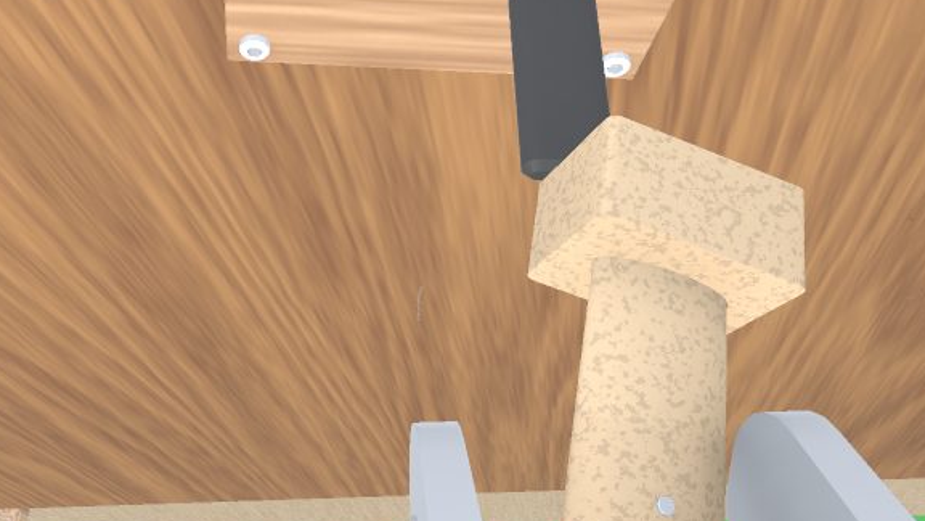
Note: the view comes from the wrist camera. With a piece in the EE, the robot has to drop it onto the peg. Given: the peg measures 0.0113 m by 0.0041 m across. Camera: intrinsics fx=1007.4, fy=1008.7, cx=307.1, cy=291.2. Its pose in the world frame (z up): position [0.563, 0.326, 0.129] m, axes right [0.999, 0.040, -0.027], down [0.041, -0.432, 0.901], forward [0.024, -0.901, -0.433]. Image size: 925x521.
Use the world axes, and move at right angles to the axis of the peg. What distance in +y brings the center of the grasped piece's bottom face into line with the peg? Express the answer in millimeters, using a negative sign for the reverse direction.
-13.3
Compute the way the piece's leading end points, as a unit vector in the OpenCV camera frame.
[0.21, -0.86, 0.46]
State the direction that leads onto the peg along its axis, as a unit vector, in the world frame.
[0.00, 0.00, -1.00]
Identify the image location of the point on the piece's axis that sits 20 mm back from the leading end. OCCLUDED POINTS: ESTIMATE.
[655, 361]
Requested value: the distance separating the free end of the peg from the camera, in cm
12.4 cm
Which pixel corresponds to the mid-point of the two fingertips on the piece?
[589, 467]
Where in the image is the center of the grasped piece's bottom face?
[666, 186]
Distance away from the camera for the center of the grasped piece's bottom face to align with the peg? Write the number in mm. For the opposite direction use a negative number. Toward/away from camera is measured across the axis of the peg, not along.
+10.4
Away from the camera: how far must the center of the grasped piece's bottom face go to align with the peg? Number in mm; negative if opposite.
+10.4
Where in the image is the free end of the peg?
[569, 177]
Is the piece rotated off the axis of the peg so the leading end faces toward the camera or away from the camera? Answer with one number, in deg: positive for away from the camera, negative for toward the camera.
+6
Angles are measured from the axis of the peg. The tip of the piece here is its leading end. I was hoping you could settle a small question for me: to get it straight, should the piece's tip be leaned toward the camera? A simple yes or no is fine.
Yes
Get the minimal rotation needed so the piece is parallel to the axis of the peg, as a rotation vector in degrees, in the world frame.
[2, 11, 0]
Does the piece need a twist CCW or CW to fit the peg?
It needs a 15° twist CCW.
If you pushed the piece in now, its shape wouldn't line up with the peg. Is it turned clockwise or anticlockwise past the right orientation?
It's turned clockwise past it.
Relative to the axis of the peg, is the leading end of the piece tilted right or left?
Right
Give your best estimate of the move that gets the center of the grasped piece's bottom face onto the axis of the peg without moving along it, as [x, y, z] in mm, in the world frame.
[-5.6, -13.3, 0.0]
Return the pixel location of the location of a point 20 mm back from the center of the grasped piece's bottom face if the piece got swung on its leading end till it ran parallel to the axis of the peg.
[693, 368]
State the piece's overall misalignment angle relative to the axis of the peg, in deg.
11
